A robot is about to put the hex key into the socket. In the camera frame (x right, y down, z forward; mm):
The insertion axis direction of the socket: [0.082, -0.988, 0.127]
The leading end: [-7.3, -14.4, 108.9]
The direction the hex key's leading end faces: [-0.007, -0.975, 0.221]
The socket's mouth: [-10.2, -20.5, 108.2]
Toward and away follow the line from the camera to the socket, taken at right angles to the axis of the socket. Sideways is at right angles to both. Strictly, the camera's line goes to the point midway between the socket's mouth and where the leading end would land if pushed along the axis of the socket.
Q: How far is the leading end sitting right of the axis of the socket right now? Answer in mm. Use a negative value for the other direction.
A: 3.5
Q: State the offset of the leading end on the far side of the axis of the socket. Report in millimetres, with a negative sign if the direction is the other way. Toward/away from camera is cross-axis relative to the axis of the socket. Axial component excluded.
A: 1.1
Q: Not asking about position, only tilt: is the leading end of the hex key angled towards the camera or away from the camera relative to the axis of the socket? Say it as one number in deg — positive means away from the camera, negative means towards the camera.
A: 6
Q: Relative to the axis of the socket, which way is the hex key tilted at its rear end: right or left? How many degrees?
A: right, 5°
